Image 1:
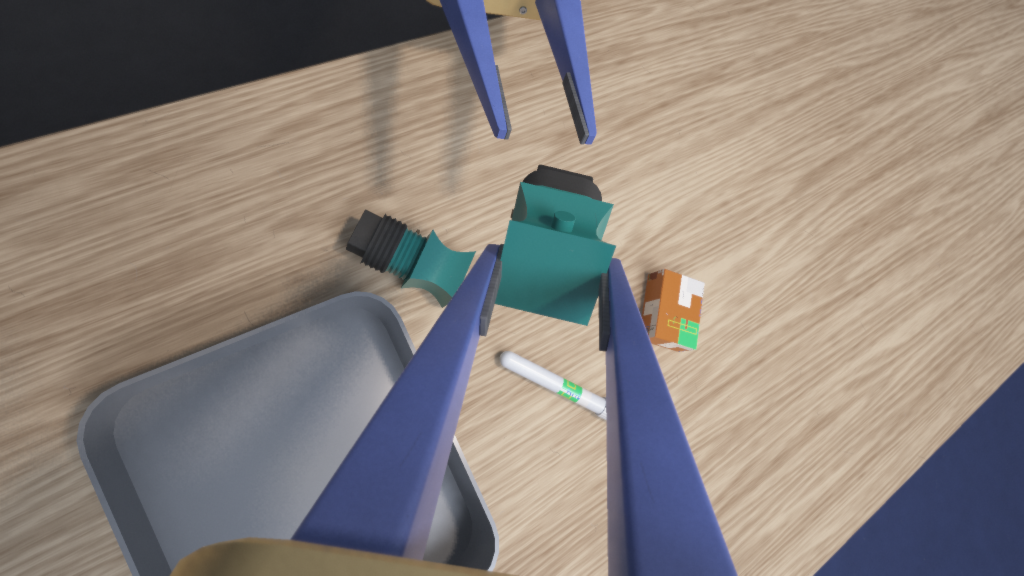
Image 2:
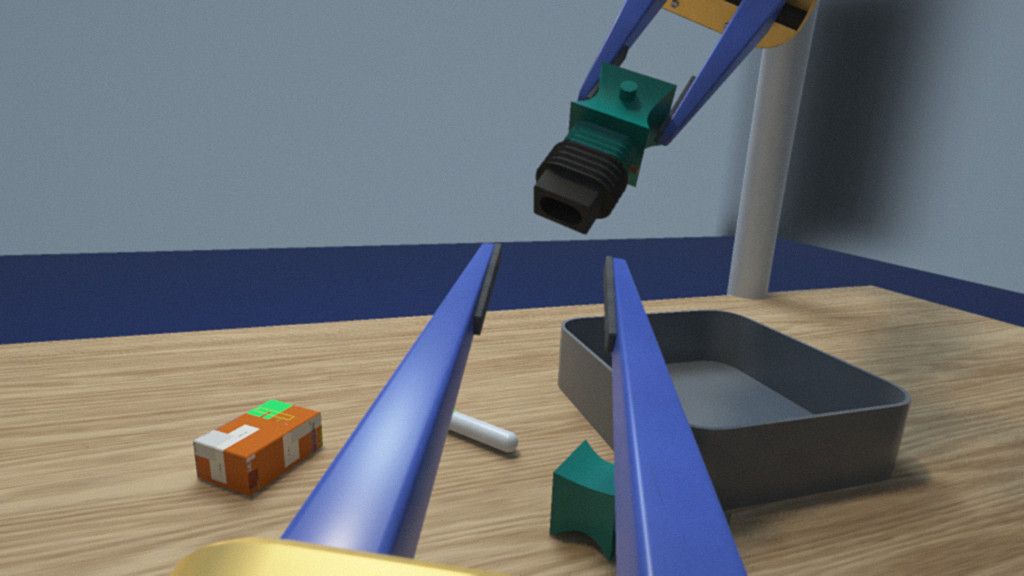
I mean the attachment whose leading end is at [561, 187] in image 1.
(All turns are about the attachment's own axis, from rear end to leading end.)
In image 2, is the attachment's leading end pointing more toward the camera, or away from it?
Toward
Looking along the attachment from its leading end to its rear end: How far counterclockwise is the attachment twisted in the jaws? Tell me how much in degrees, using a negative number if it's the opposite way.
7.8
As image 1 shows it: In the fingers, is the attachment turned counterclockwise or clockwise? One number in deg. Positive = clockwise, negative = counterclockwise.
7.8
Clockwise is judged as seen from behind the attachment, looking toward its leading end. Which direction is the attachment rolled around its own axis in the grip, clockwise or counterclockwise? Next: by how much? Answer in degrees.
Clockwise, 7.8 degrees
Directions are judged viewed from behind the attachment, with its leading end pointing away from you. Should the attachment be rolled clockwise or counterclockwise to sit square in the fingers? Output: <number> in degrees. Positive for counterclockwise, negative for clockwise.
7.8
